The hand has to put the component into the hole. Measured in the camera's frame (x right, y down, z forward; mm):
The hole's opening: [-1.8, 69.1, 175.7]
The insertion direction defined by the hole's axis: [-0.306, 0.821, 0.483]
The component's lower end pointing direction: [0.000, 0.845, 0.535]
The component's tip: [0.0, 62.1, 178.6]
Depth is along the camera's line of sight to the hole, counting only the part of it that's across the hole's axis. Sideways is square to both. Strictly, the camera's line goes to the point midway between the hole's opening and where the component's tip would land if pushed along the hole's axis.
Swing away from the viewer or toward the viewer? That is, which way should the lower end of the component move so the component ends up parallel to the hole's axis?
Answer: toward

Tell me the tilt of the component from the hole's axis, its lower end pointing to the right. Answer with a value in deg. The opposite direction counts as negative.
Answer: 16.0

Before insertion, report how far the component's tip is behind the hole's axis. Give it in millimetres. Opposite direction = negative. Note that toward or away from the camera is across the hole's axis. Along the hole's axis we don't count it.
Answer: 6
